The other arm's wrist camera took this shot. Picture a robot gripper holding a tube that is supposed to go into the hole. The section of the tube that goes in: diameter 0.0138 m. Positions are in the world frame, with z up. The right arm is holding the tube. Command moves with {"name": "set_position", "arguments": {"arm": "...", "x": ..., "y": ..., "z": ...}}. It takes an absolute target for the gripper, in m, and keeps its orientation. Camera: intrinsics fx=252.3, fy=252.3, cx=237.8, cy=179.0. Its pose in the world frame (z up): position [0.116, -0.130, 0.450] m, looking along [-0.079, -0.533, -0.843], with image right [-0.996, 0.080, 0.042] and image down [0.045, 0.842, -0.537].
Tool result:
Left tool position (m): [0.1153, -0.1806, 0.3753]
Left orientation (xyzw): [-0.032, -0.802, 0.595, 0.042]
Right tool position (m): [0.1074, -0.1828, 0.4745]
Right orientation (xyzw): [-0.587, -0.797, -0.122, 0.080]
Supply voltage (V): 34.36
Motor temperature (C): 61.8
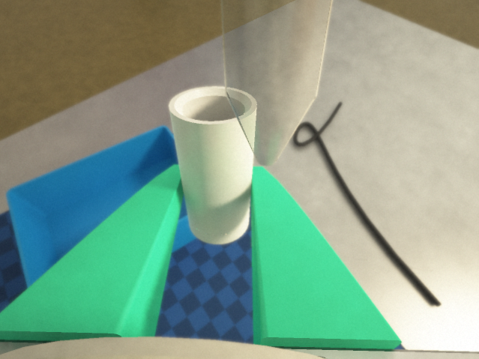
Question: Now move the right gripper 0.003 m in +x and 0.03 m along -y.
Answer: {"name": "set_position", "arguments": {"arm": "right", "x": 0.1104, "y": -0.2128, "z": 0.4745}}
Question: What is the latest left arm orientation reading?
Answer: [-0.032, -0.802, 0.595, 0.042]
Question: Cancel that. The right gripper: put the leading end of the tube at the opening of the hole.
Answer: {"name": "set_position", "arguments": {"arm": "right", "x": 0.1166, "y": -0.2087, "z": 0.4658}}
